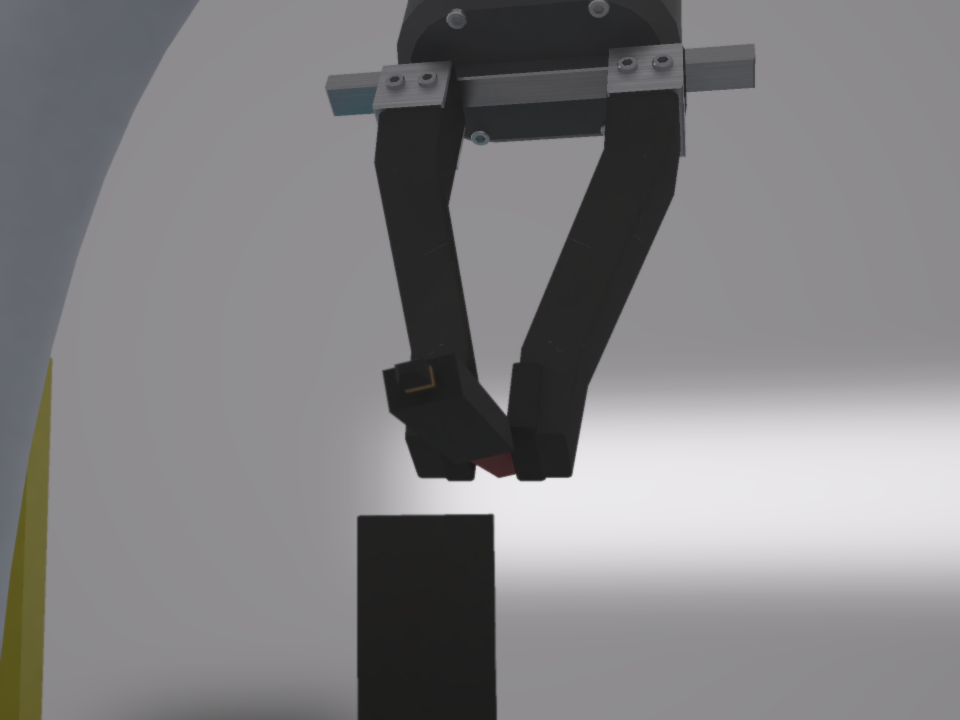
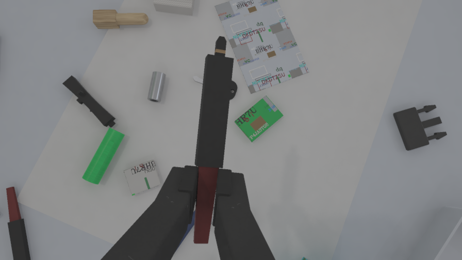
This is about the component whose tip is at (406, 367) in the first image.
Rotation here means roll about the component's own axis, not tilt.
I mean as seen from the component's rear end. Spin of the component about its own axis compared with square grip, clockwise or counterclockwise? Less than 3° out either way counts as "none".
clockwise

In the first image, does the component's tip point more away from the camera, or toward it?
toward

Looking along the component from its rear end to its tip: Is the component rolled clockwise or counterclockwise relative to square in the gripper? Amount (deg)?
clockwise, 12°

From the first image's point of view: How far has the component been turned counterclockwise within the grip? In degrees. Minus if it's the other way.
12
